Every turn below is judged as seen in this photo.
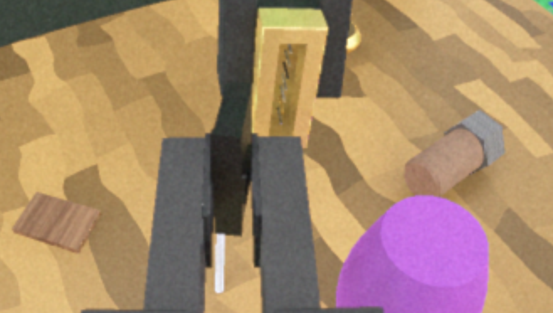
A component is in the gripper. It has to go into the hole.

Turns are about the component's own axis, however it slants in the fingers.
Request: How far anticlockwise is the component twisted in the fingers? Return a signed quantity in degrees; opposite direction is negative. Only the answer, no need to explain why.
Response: -0.1
